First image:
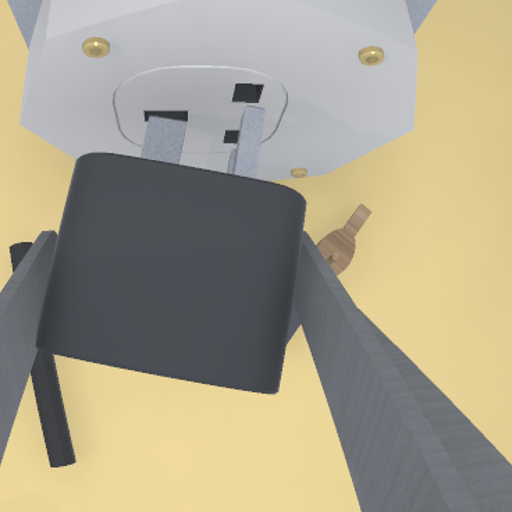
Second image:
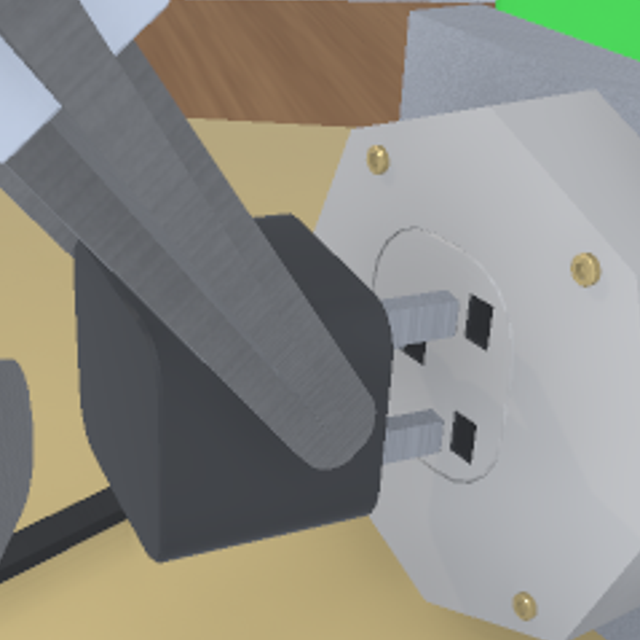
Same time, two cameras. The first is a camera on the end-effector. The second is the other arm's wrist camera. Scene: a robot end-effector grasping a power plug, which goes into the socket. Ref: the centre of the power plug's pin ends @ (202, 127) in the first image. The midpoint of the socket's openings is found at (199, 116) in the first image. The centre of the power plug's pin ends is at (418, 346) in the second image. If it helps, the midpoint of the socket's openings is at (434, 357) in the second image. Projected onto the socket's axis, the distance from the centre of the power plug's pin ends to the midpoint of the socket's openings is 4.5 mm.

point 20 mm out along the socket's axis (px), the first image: (200, 200)
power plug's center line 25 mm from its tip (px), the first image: (181, 237)
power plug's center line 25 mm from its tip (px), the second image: (281, 369)
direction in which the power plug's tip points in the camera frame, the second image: [0.89, -0.18, 0.42]
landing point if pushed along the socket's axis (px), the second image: (438, 340)
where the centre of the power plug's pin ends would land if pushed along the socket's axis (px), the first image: (202, 109)
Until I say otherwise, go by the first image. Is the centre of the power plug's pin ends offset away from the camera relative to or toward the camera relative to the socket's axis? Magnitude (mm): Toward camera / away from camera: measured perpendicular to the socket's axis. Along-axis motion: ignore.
toward, 3.5 mm
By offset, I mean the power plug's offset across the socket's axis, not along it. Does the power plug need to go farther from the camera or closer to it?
Farther from the camera, by 3.5 mm.
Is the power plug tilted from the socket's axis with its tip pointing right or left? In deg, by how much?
right, 10.6 degrees
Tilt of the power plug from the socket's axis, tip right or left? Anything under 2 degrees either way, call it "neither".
right
